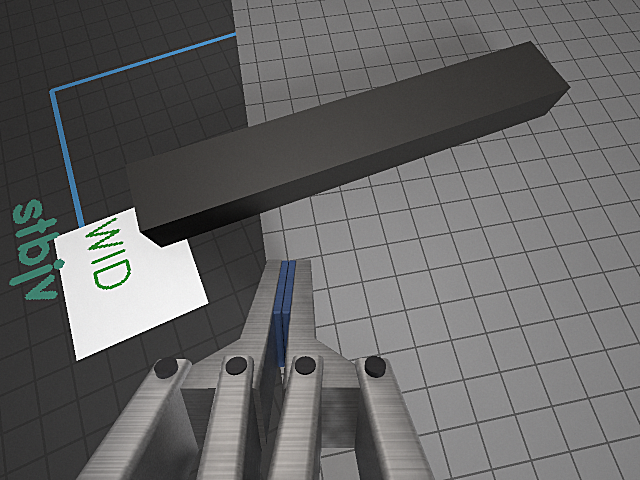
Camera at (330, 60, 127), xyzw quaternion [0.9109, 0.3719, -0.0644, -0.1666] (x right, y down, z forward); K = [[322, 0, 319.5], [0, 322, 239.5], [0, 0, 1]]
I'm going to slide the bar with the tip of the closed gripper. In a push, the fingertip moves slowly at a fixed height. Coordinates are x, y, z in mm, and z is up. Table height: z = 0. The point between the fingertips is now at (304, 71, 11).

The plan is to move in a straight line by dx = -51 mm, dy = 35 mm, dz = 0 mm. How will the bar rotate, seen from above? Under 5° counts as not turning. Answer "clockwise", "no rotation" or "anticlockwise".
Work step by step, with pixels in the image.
The push goes from (290, 285) to (267, 147).
In the image, it goes mostly up.
The center of mass is at (358, 137).
The push's line passes left of the center of mass.
Pushing up, left of the center of mass, turns it clockwise.
Answer: clockwise
